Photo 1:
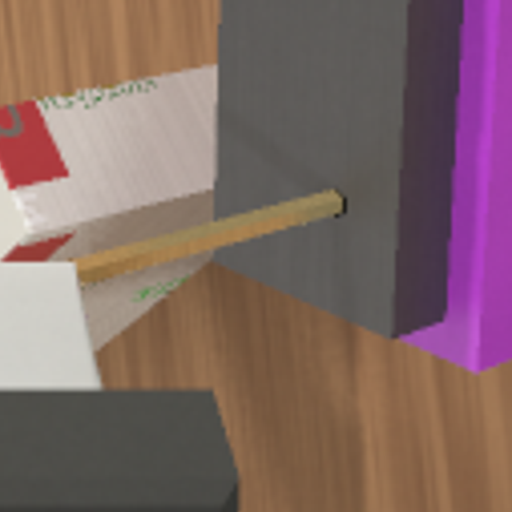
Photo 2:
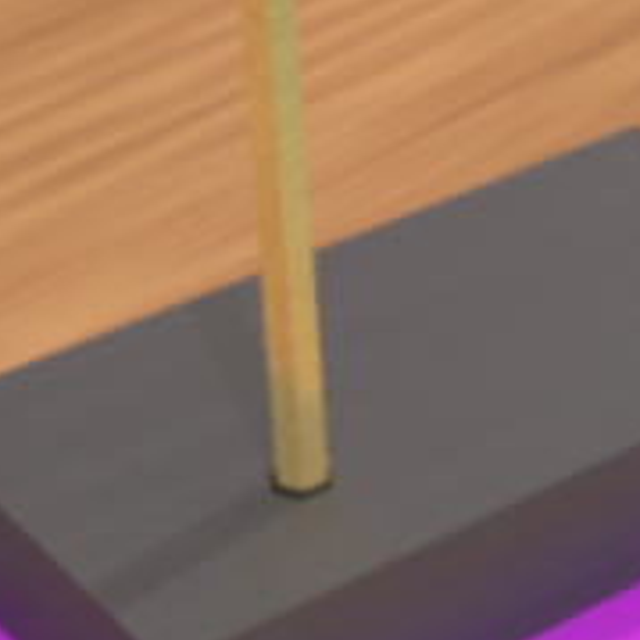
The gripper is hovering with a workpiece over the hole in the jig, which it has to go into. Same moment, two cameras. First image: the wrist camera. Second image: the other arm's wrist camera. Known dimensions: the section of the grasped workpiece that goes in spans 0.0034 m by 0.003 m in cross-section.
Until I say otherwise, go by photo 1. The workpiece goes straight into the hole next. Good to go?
Yes. It's lined up and straight, so guide it straight in.
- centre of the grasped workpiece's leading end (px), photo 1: (335, 201)
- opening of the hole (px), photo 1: (336, 202)
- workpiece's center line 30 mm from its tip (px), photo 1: (156, 250)
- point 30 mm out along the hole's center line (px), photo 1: (158, 252)
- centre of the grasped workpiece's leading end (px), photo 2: (302, 477)
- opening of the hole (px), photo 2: (300, 480)
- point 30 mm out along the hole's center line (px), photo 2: (266, 27)
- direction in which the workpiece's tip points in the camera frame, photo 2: [0.02, 0.92, 0.39]
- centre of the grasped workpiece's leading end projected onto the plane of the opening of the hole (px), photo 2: (302, 479)
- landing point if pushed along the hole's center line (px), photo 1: (335, 201)

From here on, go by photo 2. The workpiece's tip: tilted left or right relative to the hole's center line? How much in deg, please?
0°

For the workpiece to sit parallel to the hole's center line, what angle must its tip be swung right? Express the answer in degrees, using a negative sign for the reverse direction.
0
